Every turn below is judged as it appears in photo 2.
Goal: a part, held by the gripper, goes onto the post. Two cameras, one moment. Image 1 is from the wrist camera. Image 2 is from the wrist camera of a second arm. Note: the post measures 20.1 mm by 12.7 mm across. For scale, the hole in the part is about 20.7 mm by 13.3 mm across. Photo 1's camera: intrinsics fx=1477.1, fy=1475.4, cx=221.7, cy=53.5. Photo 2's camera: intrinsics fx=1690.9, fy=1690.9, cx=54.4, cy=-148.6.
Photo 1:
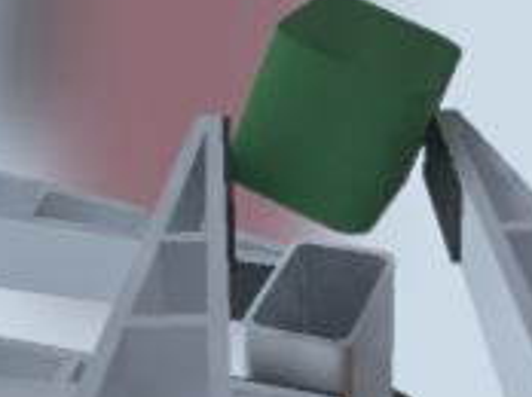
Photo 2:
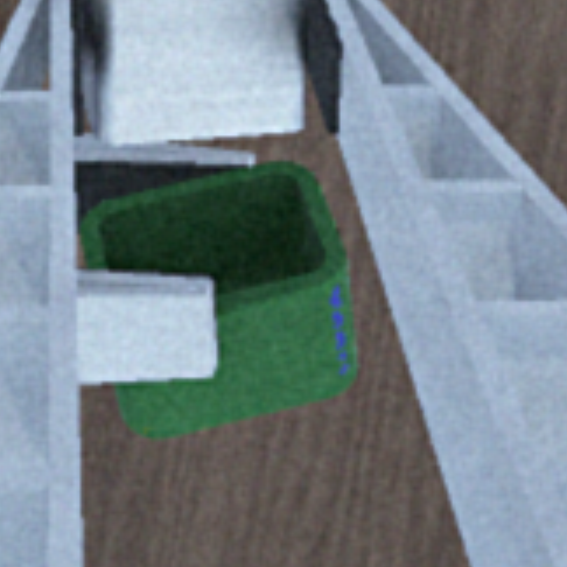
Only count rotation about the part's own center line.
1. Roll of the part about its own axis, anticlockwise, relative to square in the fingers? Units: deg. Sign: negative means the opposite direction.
22

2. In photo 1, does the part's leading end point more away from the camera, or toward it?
Away
